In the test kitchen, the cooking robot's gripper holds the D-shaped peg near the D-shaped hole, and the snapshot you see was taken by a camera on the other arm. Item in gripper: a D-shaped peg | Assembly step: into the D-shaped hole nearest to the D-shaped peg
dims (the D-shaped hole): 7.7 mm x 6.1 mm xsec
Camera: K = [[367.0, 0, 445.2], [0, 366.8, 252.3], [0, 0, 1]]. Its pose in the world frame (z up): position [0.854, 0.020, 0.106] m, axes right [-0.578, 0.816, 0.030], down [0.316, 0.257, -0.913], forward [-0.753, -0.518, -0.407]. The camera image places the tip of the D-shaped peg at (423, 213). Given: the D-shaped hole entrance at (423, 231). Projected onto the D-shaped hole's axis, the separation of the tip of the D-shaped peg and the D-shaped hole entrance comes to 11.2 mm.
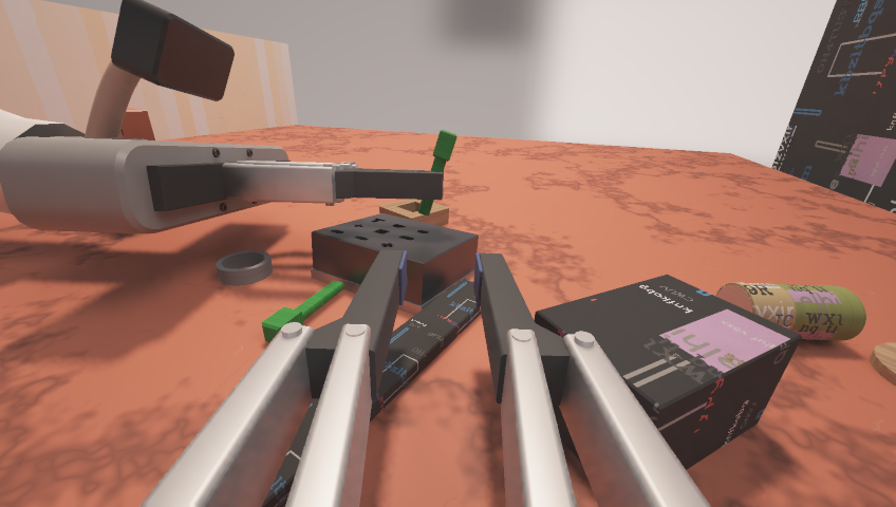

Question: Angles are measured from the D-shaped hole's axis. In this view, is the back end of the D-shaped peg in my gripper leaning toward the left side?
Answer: No
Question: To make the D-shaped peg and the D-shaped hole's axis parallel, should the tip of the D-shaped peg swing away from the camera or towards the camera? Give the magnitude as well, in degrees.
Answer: away, 2°
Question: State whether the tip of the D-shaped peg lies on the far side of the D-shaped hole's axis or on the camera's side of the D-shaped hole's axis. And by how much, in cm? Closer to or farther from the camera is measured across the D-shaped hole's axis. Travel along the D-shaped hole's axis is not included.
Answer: Hard to tell from this view: somewhere between 0.20 cm to the camera's side and 0.80 cm to the far side. A closer look or another angle would help.
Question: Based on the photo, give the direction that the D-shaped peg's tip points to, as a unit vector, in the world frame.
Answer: [0.27, -0.16, -0.95]
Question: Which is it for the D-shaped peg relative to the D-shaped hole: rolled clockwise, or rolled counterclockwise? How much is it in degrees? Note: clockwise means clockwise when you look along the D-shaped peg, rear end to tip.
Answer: Can't tell exactly from this view: somewhere between 3° clockwise and 38° counterclockwise. I'd look again from closer, or from another side.
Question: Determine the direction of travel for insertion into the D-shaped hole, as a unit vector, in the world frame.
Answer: [0.09, 0.01, -1.00]
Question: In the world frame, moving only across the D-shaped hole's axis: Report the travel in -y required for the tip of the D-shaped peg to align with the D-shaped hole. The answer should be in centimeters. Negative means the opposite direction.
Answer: -0.08
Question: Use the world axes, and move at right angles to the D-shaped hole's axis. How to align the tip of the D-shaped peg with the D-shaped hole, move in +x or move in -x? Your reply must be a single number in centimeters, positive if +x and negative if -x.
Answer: 0.01
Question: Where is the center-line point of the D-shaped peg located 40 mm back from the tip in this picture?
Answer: (443, 149)
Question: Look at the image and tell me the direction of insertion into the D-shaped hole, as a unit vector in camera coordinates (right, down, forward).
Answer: [-0.07, 0.94, 0.33]
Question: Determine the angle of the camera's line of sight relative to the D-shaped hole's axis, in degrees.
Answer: 74°
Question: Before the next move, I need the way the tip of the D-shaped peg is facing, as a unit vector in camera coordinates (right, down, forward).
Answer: [-0.32, 0.91, 0.27]
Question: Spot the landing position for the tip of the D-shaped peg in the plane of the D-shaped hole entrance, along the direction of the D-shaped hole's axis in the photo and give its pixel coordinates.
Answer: (422, 231)
